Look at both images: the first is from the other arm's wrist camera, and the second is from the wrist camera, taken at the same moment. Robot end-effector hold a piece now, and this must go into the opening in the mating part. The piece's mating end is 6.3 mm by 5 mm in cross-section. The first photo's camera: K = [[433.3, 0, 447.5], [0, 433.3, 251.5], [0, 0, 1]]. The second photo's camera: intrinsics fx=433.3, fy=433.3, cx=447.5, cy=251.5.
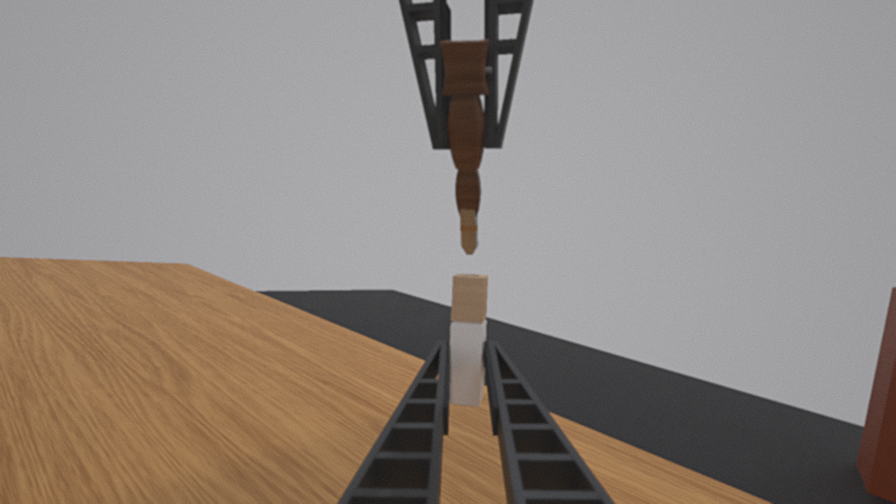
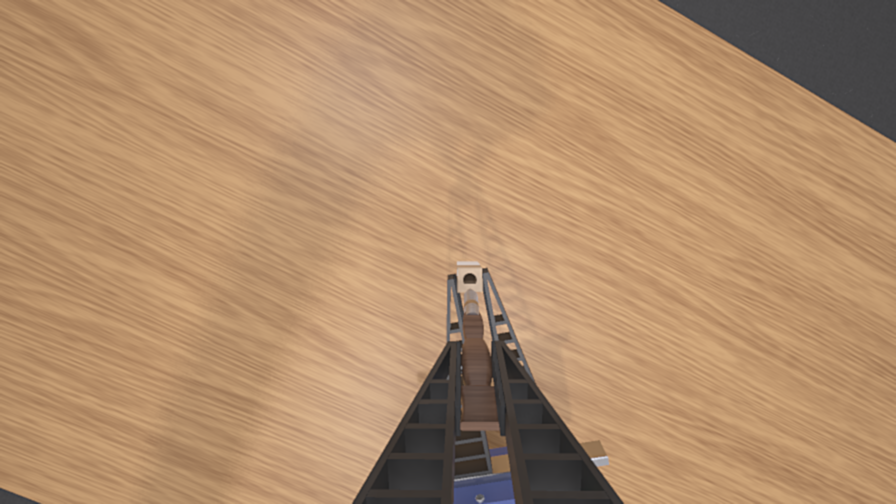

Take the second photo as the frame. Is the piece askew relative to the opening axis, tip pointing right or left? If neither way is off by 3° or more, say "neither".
neither
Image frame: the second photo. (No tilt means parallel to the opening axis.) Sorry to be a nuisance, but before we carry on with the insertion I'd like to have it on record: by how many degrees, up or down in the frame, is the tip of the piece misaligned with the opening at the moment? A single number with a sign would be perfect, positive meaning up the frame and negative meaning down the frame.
+30°
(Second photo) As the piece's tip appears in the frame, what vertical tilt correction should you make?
Tip tilted down
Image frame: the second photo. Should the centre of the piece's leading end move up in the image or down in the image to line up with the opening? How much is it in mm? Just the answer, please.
4 mm up
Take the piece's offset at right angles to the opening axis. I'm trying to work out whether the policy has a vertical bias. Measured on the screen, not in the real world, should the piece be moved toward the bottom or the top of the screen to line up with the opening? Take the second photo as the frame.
Top
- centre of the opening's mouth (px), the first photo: x=470, y=275
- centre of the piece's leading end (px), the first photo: x=469, y=253
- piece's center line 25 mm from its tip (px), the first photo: x=468, y=190
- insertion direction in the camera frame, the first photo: [-0.04, 1.00, 0.03]
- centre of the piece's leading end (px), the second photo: x=470, y=290
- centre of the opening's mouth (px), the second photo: x=469, y=279
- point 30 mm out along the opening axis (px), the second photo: x=472, y=287
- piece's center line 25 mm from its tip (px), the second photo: x=473, y=328
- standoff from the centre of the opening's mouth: 8 mm
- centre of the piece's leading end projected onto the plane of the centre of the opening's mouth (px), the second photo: x=469, y=288
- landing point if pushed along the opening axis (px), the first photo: x=468, y=275
